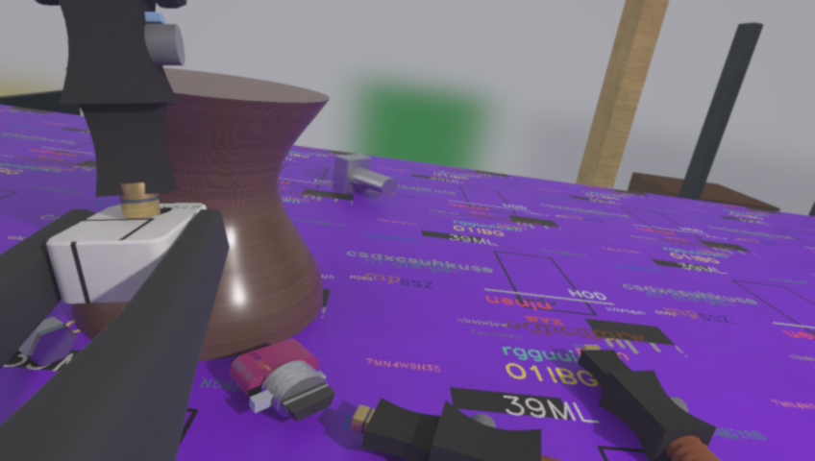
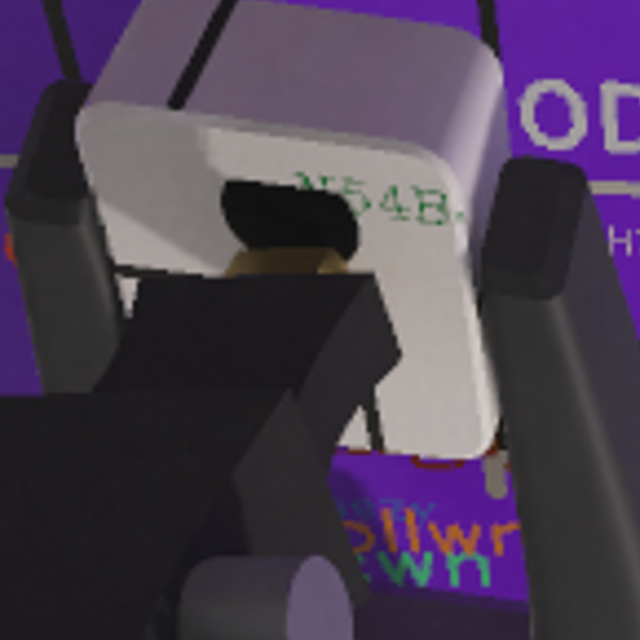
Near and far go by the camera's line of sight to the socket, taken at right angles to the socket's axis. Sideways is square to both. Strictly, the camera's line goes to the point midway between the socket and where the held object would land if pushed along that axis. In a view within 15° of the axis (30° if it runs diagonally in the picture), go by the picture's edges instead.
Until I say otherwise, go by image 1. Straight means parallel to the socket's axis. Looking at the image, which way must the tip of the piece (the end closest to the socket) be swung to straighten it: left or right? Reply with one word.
right

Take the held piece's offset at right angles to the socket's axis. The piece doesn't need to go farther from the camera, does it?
Yes, it does.

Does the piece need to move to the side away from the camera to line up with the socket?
Yes

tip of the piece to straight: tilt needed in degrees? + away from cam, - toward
+6°

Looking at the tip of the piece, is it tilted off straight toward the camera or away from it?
Toward

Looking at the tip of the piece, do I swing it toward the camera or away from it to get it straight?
Away

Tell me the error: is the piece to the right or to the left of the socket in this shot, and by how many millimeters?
To the left, 2.6 millimeters
